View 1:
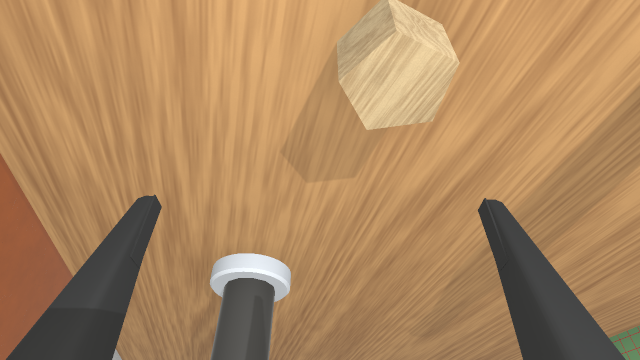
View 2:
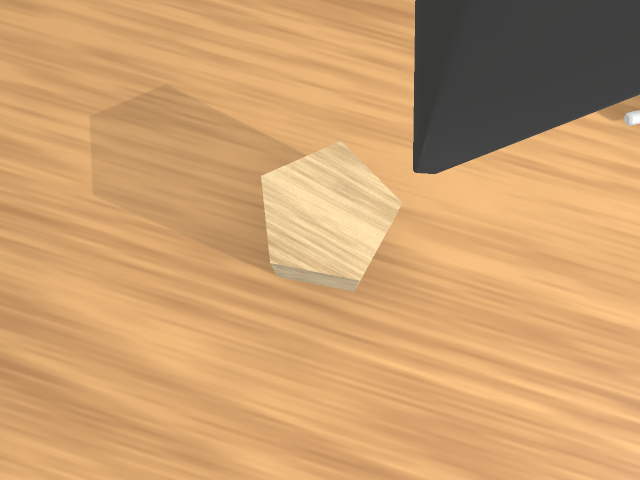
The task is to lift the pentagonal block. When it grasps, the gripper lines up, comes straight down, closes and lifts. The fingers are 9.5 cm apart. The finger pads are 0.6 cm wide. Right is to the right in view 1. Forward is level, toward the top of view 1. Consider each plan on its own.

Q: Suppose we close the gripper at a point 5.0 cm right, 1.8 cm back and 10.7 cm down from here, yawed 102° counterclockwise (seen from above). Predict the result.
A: It's held firmly, and lifts cleanly.

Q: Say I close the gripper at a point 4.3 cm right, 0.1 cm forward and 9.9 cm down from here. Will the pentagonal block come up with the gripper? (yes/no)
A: no

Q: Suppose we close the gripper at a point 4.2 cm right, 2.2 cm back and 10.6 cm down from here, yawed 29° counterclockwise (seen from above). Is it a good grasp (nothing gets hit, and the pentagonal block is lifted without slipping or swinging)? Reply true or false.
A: true

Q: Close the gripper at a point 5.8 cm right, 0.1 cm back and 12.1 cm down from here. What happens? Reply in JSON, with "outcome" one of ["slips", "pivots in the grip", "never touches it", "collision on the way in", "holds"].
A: {"outcome": "slips"}

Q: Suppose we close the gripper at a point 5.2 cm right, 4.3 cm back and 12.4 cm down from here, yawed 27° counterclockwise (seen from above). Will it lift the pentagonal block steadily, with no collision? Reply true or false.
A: true

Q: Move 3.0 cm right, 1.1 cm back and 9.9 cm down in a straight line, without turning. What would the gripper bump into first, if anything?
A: Nothing
